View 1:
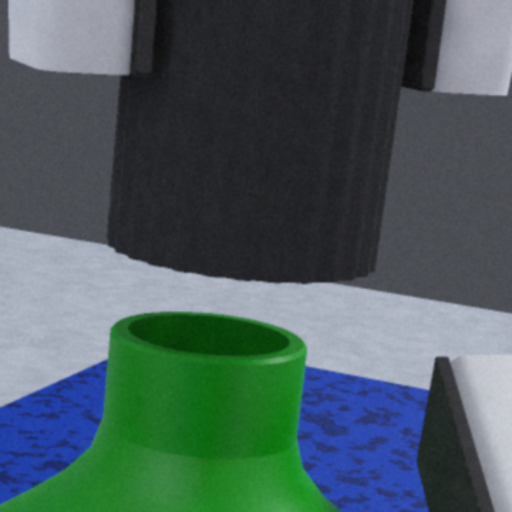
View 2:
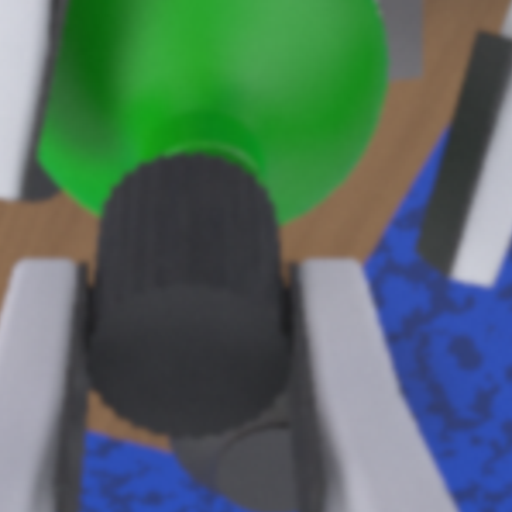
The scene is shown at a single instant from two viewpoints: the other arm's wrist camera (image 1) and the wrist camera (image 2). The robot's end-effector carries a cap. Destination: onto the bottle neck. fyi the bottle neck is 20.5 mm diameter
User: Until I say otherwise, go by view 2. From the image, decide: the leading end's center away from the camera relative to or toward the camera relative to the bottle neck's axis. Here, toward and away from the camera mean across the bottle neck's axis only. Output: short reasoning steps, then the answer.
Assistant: View 2: leading end at (188, 228), bottle neck at (202, 199)
View 1: leading end at (240, 252), bottle neck at (208, 334)
Let g be the gap along the axis, d the offset away from view 2's camera, and s the offset to the right in view 2
s ≈ -2.2 mm
In view 2 it looks 4.3 mm out along the axis: 0.56 g + 0.83 d + 0.01 s = 4.3
In view 1 it looks 8.5 mm out along the axis: 0.97 g + 0.22 d - 0.09 s = 8.5
Solving: g = 8.7 mm, d = -0.7 mm
Answer: toward
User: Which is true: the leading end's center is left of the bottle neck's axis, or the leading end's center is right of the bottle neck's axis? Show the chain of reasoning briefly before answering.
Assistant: Leading end at (188, 228), bottle neck at (202, 199)
Gap along the axis ≈ 8.8 mm
Pushed straight on, it lands at (188, 195)
Its miss has a component of 14.1 px left
Scale that way ≈ 6.34 px/mm
Offset = 14.1 / 6.34 = 2.2 mm
Answer: left
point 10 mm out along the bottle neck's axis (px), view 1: (218, 239)
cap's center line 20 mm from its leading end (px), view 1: (262, 51)
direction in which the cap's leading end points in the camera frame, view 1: [-0.08, 0.95, 0.31]
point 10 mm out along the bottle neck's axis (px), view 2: (203, 237)
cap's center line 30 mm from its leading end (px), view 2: (188, 360)
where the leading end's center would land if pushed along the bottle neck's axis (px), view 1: (231, 336)
